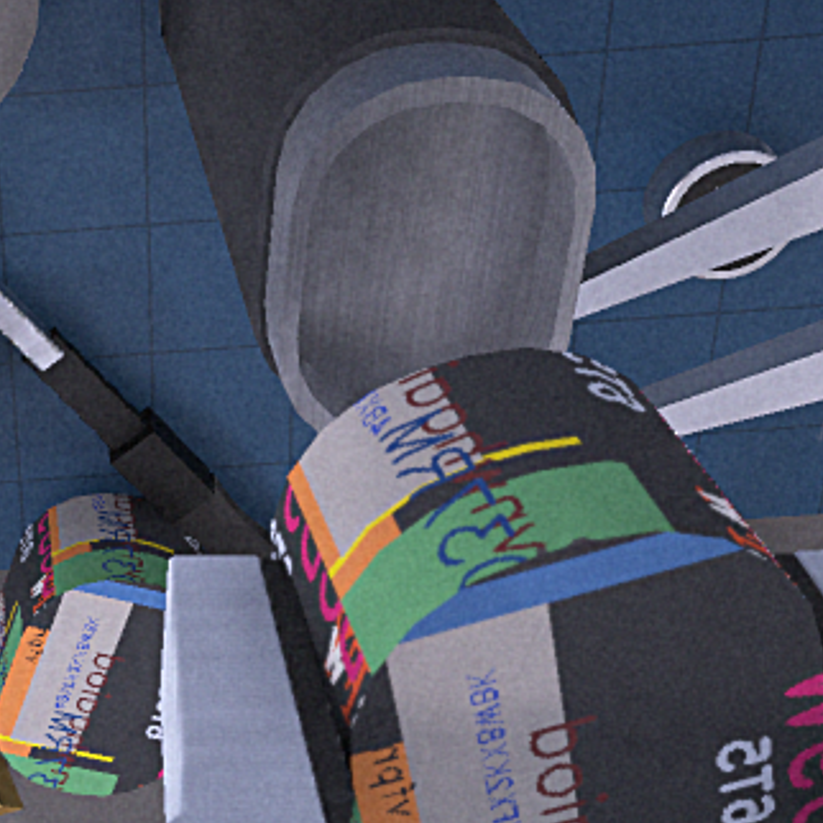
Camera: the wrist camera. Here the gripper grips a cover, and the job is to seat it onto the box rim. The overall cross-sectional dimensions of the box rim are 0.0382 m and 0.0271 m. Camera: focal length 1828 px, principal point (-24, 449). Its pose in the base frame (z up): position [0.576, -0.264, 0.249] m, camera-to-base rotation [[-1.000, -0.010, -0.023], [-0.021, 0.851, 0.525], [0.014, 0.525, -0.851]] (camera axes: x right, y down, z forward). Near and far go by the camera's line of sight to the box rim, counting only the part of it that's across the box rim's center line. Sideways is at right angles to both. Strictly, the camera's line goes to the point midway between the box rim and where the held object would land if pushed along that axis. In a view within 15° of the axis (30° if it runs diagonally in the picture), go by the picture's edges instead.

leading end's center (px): (482, 583)
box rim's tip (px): (433, 278)
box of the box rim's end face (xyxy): [279, 77, 595, 456]
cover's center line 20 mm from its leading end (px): (573, 748)
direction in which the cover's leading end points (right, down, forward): [-0.09, -0.53, 0.85]
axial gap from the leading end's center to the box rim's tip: 30.5 mm
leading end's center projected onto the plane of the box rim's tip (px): (402, 394)

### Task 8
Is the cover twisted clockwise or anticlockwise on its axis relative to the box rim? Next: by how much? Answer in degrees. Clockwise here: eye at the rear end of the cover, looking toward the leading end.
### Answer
anticlockwise, 15.9°

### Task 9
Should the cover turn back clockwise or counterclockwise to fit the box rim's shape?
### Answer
clockwise

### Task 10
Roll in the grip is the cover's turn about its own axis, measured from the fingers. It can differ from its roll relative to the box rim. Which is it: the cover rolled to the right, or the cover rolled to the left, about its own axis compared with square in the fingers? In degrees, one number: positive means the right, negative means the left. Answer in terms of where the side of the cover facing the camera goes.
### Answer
-15.9

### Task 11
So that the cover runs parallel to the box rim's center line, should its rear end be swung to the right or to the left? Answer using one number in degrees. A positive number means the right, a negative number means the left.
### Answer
-3.5

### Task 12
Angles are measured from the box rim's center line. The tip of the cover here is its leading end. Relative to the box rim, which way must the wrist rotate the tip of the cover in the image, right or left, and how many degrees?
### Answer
Right, 3.5 degrees

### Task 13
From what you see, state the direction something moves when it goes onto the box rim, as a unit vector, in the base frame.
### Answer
[0.00, 0.00, -1.00]

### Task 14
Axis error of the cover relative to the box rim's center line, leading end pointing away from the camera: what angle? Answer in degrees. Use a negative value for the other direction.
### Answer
-2.1

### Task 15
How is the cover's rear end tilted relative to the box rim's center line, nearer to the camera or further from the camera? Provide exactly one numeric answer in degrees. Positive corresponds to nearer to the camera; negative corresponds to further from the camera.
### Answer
-2.1

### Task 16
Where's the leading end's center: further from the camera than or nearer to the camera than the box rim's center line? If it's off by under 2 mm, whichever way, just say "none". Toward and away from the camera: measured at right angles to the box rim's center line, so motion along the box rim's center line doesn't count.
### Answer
further

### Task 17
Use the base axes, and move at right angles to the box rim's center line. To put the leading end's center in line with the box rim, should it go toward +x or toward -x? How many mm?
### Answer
-x, 1.1 mm

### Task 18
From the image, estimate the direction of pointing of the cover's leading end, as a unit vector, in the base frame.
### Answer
[0.07, 0.00, -1.00]

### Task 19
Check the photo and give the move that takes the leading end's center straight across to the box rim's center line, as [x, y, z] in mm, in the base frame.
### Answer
[-1.1, -12.2, 0.0]

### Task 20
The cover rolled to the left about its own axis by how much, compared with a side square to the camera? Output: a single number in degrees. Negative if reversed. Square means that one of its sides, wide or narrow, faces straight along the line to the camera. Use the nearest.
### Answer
-14.4
